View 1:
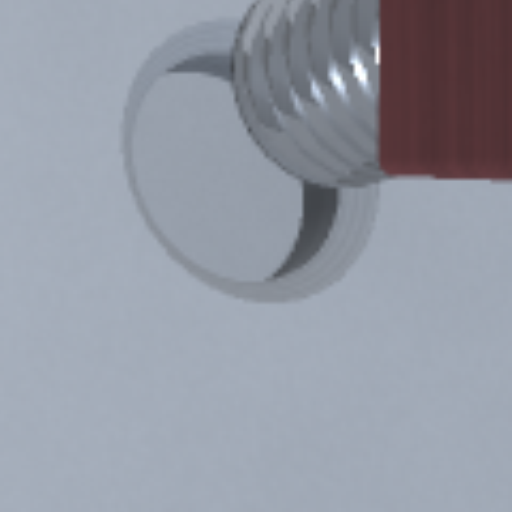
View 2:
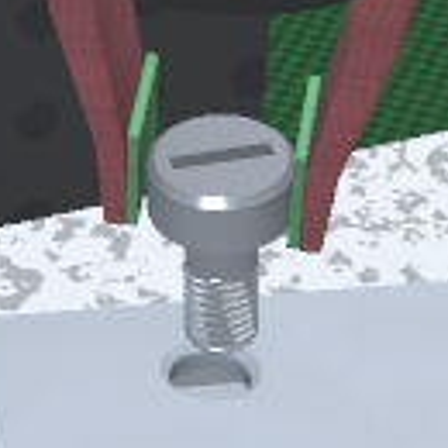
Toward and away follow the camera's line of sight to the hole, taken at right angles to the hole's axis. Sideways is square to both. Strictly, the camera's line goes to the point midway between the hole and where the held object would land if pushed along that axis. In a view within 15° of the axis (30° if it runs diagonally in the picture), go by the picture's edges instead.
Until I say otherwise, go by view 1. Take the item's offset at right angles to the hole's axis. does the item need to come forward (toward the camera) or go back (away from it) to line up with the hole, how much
forward, 2.5 mm

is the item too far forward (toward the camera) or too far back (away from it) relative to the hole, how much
too far back, 2.5 mm

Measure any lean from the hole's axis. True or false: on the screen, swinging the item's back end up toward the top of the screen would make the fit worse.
False

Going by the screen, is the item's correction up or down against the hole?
The correction is down on the screen.

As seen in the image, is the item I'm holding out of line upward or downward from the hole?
upward

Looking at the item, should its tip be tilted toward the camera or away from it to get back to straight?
toward
